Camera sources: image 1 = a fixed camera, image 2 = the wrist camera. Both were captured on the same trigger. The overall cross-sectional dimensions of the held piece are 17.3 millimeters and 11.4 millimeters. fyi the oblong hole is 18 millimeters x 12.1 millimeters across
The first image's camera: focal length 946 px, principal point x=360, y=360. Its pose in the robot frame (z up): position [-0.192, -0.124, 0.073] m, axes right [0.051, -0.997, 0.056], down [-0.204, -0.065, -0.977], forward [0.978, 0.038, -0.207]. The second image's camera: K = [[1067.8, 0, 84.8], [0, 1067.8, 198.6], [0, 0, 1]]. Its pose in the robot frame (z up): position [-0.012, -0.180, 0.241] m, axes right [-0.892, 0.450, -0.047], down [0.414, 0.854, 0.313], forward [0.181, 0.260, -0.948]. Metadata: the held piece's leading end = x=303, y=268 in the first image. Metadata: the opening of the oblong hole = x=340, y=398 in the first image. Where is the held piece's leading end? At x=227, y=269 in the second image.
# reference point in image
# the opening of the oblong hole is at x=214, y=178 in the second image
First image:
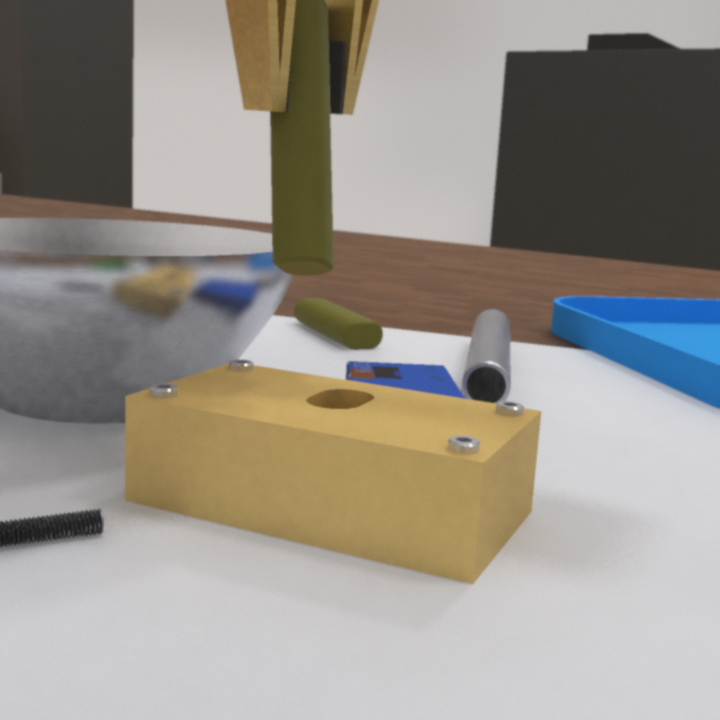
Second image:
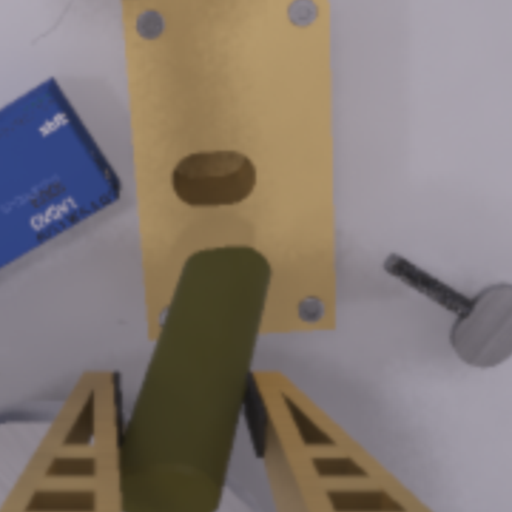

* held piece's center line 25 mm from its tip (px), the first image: x=301, y=153
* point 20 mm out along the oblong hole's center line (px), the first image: x=345, y=305
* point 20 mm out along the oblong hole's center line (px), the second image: x=221, y=209
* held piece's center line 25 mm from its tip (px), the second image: x=204, y=350
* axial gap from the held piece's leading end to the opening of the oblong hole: 26.8 mm
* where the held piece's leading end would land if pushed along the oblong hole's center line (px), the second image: x=217, y=223
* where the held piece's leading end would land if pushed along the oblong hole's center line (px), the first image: x=298, y=391

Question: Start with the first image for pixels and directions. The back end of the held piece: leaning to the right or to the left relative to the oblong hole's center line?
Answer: left

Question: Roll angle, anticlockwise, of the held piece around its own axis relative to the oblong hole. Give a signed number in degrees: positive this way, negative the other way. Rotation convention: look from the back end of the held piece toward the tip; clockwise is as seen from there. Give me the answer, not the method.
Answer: +12

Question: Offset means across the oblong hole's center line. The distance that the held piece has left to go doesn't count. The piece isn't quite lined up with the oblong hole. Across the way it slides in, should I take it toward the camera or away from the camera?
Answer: toward

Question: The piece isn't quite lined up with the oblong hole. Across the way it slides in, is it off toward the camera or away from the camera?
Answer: away

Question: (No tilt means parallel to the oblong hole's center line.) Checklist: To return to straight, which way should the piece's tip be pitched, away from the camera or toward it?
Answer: The tip should be pitched 18° away from the camera.

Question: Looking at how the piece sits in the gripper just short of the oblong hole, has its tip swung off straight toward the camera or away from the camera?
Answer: Its tip has swung 18° toward the camera.

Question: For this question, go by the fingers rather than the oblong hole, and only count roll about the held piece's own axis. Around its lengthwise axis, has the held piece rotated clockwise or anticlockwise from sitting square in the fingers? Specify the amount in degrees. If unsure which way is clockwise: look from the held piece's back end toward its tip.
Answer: anticlockwise, 20 degrees
